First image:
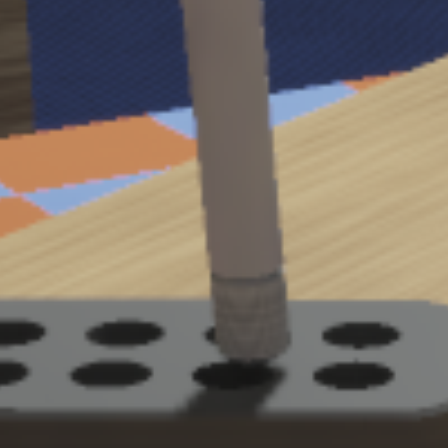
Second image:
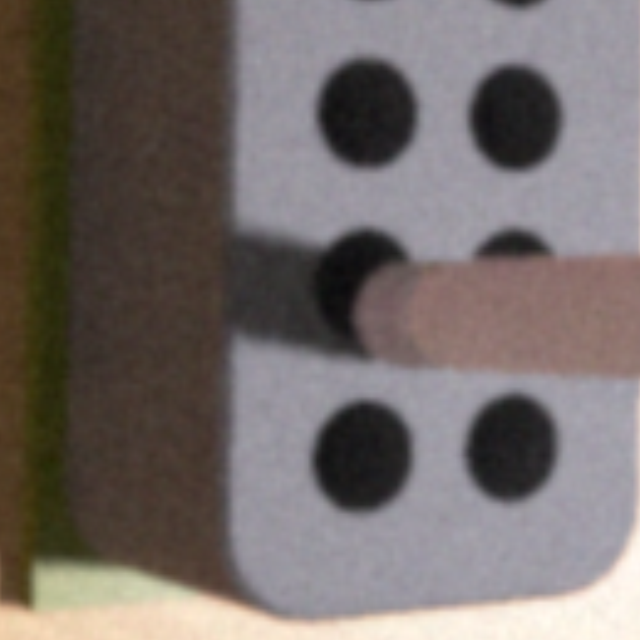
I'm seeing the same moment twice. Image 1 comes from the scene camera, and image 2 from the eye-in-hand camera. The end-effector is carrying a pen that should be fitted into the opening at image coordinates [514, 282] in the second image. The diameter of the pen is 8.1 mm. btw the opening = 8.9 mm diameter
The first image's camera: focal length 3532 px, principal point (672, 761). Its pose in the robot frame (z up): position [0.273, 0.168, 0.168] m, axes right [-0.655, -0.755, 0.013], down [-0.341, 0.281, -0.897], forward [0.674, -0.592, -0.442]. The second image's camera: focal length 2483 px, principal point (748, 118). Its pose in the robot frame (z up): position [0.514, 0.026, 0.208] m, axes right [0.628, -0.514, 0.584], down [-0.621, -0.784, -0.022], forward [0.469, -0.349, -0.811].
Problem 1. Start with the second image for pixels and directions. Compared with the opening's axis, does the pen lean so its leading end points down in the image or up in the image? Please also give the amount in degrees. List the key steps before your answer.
Leading end at (400, 315)
30 mm back along its center line: (585, 316)
If it were straight, that would be at (611, 334)
The difference has a component of 16.2 px up in the image
At about 15.02 px/mm, that's 16.2 / 15.02 = 1.1 mm
Its tail end leans asin(1.1 / 30) = 2° that way, so its leading end points down in the image
Answer: 2° down

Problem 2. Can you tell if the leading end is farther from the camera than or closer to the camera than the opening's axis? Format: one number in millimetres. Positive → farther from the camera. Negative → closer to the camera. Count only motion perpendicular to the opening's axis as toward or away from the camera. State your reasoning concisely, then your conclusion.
The second image: leading end at (400, 315), opening at (514, 282)
The first image: leading end at (254, 353), opening at (243, 334)
Let g be the gap along the axis, d the offset away from the second image's camera, and s the offset downward in the second image
s ≈ 3.2 mm
In the second image it looks -8.5 mm out along the axis: 0.51 g + 0.86 d - 0.01 s = -8.5
In the first image it looks -2.0 mm out along the axis: 0.94 g + 0.32 d - 0.06 s = -2.0
Solving: g = 1.8 mm, d = -10.9 mm
Answer: -10.9

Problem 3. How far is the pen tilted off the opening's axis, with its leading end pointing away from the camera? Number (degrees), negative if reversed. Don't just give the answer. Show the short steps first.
If it were straight, the pen would be seen about 28° from end-on
It's seen about 24° from end-on
Its tail end leans 28 - 24 = 4° closer to the camera, so its leading end points farther from the camera
Answer: 4

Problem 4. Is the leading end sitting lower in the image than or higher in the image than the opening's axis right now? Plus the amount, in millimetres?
3.2 mm lower
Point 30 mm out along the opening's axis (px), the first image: (232, 71)
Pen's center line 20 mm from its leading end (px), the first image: (238, 179)
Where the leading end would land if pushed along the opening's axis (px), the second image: (389, 314)
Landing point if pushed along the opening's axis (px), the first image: (255, 368)

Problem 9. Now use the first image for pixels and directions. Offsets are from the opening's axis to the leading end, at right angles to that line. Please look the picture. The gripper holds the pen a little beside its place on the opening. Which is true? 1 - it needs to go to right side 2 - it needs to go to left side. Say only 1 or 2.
2
